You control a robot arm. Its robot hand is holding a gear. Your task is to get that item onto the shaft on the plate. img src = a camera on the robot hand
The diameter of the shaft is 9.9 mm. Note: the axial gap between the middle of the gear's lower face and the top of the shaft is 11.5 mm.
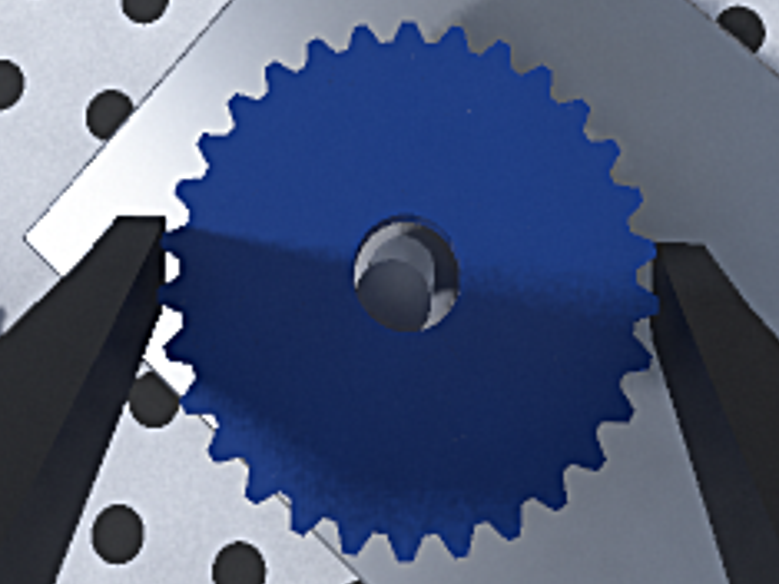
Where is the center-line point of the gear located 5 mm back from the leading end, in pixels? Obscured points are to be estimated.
[407, 274]
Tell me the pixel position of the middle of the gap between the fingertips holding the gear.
[407, 271]
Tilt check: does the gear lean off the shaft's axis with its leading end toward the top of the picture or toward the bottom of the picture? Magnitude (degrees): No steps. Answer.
down, 9.8 degrees
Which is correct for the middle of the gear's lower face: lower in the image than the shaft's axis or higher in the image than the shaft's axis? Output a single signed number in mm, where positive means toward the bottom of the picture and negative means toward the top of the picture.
-4
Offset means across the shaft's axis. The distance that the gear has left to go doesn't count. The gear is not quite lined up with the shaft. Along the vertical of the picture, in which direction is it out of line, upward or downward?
Upward
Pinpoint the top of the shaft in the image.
[392, 301]
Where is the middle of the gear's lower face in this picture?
[406, 278]
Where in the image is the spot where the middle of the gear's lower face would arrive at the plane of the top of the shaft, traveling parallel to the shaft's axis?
[409, 269]
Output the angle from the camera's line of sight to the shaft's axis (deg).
6.1 degrees
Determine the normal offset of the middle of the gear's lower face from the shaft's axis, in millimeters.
4 mm
